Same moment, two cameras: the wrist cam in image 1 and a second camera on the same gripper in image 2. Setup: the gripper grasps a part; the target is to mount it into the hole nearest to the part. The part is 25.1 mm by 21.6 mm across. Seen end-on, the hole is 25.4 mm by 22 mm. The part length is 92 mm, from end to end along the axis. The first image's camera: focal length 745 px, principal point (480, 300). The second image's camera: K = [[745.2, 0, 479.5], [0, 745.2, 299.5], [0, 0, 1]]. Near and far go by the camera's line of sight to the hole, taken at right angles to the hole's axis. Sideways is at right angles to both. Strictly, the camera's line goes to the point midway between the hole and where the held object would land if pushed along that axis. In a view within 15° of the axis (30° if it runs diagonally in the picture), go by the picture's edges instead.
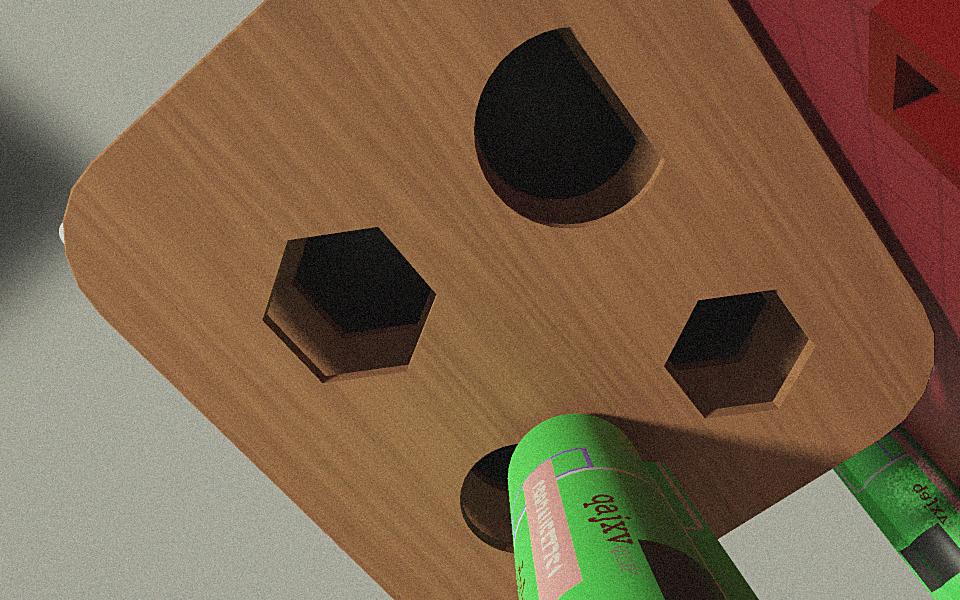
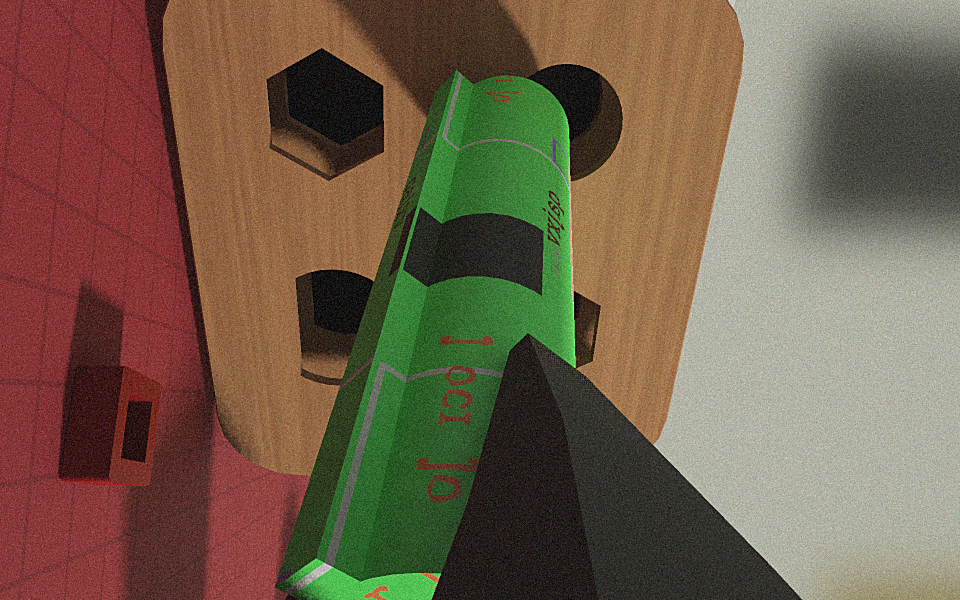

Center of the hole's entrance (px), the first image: (524, 500)
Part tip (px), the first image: (574, 478)
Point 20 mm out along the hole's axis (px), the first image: (532, 581)
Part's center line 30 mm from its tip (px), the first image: (605, 571)
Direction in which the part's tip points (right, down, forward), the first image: [0.00, -0.14, 0.99]
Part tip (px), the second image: (507, 135)
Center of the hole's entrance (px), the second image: (562, 125)
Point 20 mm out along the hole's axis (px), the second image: (581, 161)
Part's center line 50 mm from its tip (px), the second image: (486, 313)
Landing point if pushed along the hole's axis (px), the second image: (505, 127)
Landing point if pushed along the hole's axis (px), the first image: (571, 463)
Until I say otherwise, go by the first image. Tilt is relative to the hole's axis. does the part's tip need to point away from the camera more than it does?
no
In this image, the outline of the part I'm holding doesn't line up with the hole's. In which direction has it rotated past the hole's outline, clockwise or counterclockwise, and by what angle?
Clockwise, 39°.
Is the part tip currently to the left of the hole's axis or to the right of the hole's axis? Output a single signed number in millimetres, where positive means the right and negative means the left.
8.7
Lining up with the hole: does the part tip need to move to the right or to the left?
Left
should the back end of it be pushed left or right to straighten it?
left
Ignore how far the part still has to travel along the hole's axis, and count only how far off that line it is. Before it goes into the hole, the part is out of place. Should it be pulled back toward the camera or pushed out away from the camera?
Pushed out
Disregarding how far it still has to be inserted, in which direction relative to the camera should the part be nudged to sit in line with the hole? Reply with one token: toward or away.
away
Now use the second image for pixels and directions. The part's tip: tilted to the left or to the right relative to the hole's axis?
Right
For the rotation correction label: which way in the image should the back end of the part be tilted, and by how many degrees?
Right, 10°
